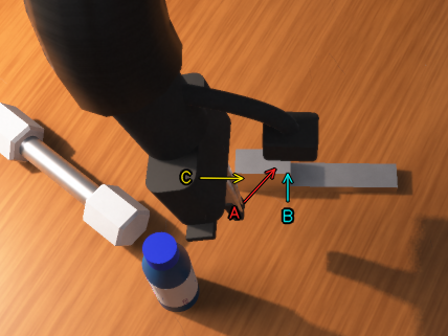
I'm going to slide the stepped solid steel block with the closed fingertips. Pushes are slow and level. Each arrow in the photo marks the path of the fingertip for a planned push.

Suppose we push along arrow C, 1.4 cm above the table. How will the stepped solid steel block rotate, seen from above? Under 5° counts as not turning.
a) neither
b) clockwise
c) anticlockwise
a
